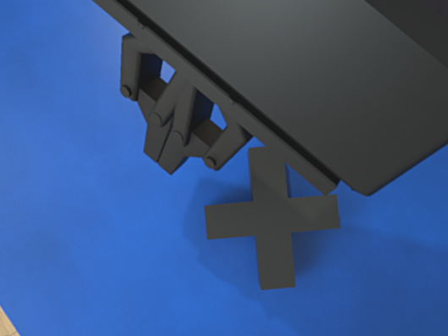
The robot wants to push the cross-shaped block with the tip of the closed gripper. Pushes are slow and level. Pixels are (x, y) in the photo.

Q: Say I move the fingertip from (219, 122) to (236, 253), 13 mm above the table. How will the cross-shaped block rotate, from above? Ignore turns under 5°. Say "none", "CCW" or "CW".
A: CCW
